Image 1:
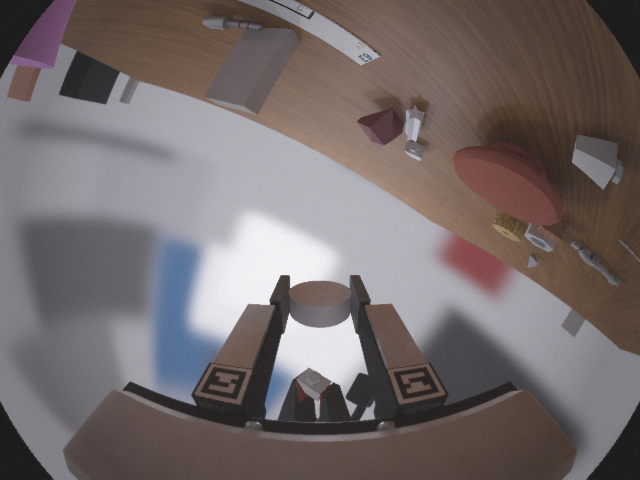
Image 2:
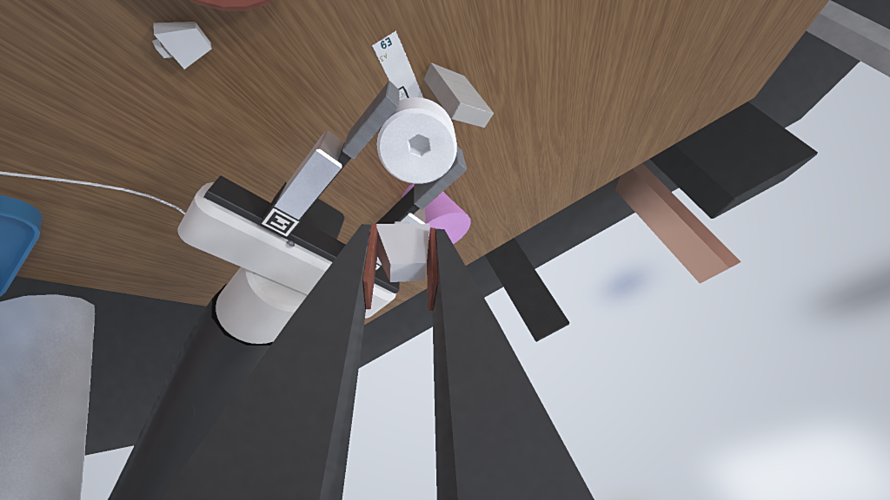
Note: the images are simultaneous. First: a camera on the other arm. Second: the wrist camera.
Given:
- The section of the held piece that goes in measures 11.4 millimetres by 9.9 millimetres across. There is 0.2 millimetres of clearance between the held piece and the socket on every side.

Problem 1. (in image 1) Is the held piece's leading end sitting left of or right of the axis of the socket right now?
left
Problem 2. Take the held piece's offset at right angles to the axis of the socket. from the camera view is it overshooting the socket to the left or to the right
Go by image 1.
to the left
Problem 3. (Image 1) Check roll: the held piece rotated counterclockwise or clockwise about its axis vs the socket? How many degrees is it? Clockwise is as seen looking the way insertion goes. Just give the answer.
18.1 degrees counterclockwise
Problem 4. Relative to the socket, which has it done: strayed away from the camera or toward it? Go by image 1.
toward
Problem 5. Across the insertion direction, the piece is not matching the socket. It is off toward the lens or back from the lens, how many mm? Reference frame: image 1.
Toward the lens, 18 mm.
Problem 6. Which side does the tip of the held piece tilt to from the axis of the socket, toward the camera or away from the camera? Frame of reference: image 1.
toward
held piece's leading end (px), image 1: [313, 376]
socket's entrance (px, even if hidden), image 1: [321, 310]
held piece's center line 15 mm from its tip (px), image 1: [314, 385]
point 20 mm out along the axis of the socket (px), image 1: [321, 334]
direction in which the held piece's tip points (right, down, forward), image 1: [0.00, -0.92, -0.38]
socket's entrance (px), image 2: [419, 145]
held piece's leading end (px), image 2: [401, 230]
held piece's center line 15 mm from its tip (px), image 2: [404, 250]
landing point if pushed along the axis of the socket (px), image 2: [404, 174]
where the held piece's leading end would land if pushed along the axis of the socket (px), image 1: [313, 324]
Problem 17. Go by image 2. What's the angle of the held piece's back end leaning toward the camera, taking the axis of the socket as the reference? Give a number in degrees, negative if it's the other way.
9.2
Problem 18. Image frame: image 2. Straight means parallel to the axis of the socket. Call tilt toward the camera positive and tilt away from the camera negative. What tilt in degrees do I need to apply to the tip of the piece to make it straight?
+9.2°
